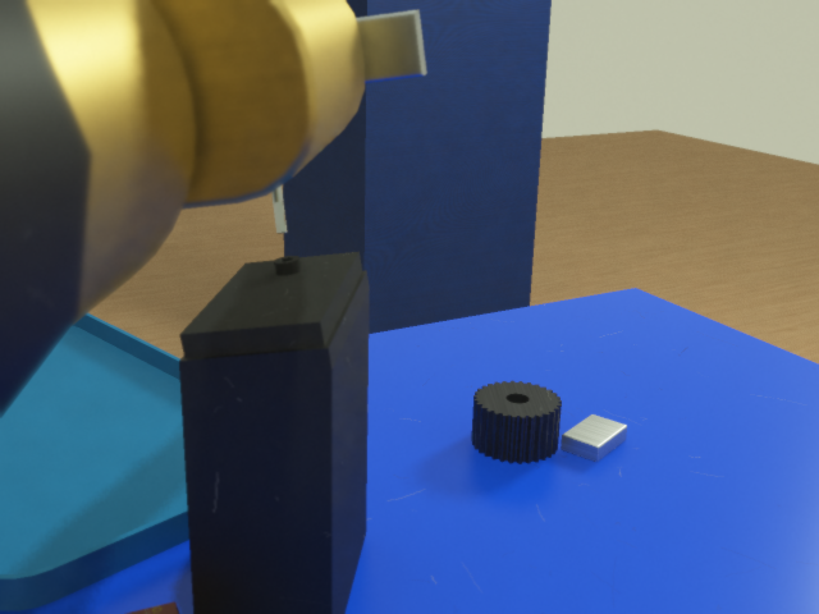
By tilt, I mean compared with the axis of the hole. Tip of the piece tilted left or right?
Left
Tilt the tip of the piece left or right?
Right
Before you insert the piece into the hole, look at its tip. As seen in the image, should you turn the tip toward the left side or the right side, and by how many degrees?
The right side, 3 degrees
